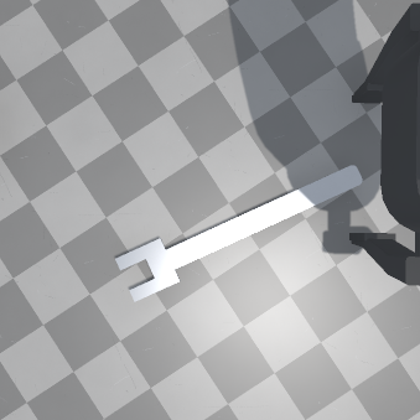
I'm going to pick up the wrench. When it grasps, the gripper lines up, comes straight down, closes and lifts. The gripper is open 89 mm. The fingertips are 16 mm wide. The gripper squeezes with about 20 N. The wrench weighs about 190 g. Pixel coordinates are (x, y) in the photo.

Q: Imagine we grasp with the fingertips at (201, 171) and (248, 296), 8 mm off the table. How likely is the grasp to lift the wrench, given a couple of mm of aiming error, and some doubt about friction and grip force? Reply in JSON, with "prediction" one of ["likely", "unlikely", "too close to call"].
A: {"prediction": "too close to call"}
